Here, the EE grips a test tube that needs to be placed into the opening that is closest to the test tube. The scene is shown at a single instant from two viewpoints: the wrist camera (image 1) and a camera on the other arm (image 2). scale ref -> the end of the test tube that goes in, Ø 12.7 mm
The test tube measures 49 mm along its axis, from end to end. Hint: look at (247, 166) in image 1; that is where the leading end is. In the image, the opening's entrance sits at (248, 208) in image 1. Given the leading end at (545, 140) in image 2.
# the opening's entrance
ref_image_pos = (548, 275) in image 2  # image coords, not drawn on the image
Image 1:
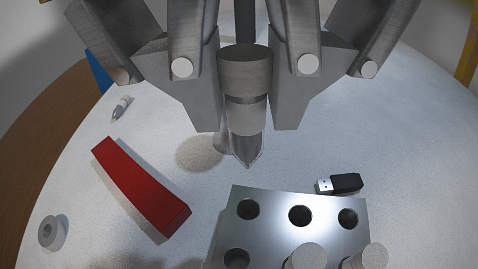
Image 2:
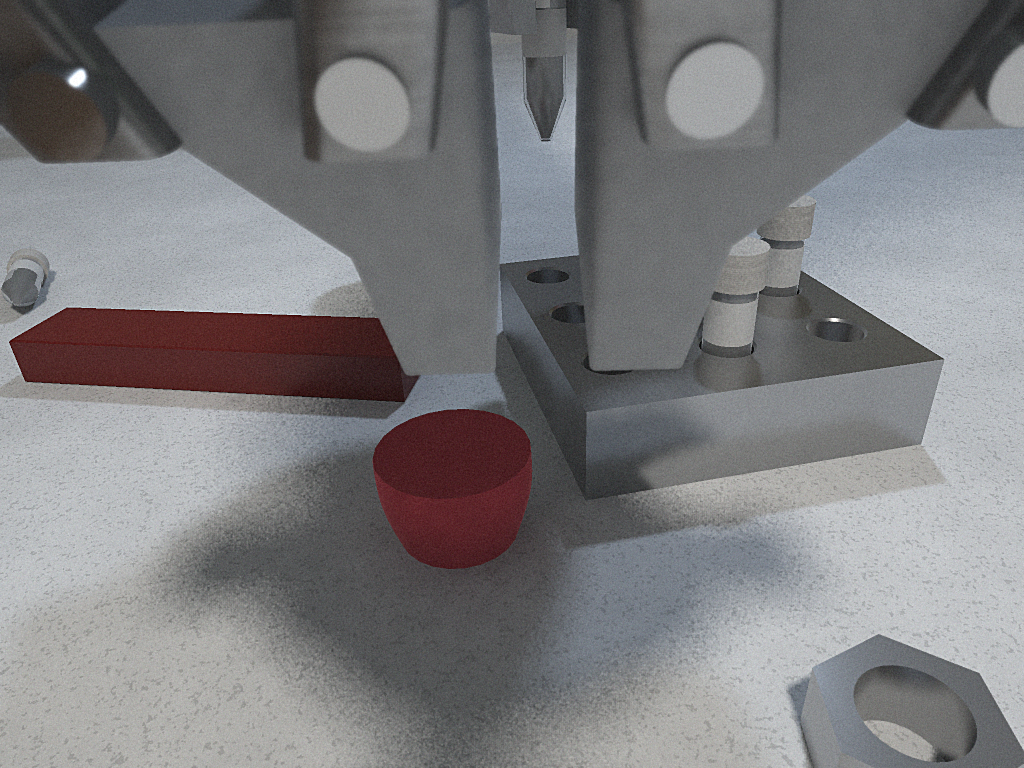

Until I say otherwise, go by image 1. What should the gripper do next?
It's lined up and straight, so push it straight in.
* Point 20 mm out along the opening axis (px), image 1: (247, 193)
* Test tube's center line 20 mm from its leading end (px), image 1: (246, 131)
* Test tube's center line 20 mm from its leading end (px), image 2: (544, 69)
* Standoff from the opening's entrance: 43.2 mm
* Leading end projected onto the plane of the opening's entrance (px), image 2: (548, 275)
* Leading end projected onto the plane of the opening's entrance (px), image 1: (248, 208)
